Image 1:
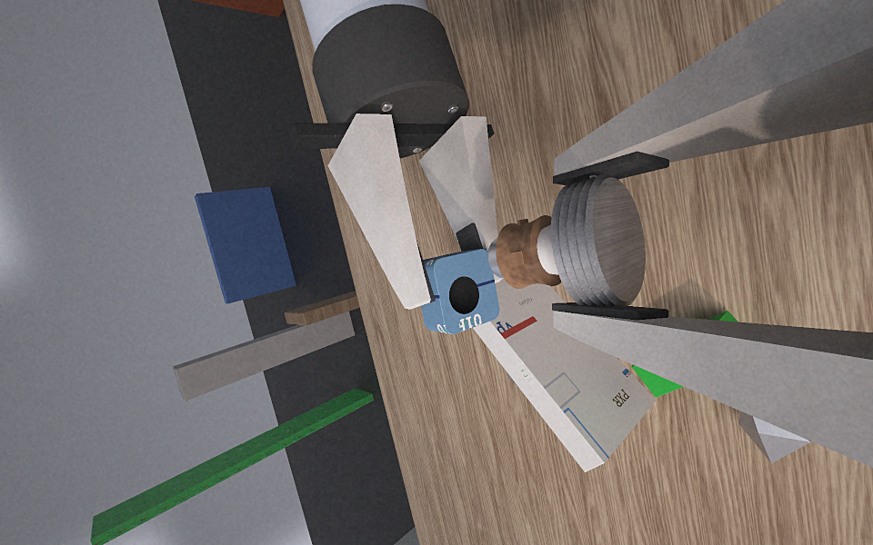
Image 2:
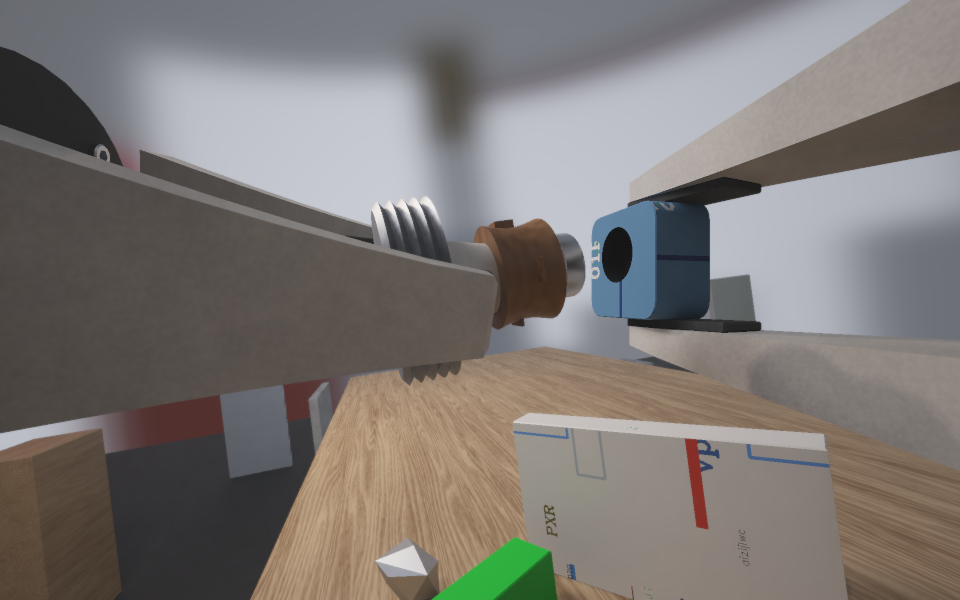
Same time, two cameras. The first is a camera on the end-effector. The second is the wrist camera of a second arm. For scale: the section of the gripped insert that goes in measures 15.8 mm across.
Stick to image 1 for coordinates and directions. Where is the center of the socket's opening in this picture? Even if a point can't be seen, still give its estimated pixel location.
[464, 295]
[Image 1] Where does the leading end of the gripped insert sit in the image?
[500, 258]
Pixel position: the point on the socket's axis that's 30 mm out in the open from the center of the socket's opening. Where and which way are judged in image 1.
[515, 296]
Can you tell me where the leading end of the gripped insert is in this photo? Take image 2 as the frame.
[569, 264]
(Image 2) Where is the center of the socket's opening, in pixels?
[616, 255]
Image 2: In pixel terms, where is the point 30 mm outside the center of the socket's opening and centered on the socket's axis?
[517, 252]
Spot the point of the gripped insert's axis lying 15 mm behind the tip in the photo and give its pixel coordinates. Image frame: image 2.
[512, 274]
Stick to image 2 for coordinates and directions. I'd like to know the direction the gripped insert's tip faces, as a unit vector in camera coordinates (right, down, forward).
[0.95, -0.18, 0.26]
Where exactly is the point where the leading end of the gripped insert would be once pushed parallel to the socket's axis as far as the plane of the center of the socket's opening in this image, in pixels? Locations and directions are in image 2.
[645, 266]
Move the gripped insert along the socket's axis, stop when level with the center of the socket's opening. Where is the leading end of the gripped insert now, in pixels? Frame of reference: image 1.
[466, 261]
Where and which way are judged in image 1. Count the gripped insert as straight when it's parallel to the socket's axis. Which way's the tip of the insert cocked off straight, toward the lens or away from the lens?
Toward
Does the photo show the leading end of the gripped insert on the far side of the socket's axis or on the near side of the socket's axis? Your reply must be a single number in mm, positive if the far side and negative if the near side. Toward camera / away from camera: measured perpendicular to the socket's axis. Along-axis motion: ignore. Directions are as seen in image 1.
+1.7
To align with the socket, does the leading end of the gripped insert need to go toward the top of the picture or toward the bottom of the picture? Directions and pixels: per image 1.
down
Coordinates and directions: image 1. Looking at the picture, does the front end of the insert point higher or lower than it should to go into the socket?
lower
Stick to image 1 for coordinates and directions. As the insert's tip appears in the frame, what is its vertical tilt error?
Tip tilted down
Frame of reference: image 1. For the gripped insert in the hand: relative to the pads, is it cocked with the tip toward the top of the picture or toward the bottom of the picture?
down
